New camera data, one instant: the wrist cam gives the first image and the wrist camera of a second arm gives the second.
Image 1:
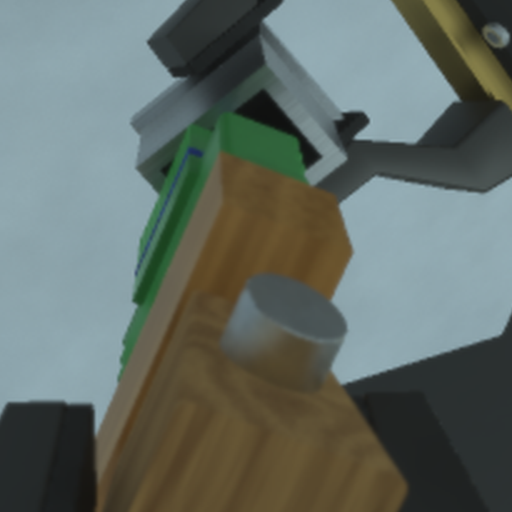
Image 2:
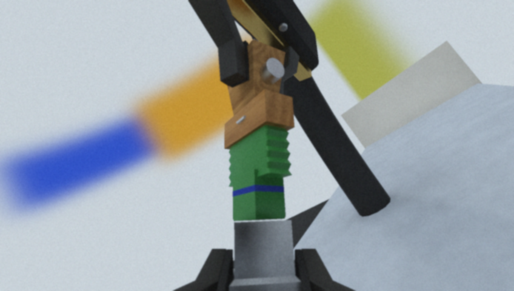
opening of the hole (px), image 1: (241,163)
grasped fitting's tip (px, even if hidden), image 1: (208,195)
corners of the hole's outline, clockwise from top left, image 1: (159,170), (263,87), (323,157), (220,237)
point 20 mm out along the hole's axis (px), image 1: (247,221)
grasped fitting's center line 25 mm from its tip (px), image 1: (209,277)
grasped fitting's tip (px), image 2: (258,220)
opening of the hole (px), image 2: (260,221)
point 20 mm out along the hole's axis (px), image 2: (258,171)
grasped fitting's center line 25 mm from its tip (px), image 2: (256,162)
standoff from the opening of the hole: 1 mm
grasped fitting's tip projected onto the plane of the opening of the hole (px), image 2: (258,221)
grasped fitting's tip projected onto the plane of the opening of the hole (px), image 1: (208,194)
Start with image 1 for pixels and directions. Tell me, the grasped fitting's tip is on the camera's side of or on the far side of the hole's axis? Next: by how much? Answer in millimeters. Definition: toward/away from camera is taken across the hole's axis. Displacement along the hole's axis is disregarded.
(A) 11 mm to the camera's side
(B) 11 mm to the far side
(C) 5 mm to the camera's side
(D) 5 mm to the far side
D
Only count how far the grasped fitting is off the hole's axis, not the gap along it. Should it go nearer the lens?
Yes
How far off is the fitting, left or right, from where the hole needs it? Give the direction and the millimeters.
5 mm left
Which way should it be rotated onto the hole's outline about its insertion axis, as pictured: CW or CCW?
CW
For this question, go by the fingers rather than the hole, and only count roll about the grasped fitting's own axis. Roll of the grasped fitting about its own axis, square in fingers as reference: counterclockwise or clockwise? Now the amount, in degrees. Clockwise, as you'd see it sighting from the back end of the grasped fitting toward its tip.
23 degrees clockwise
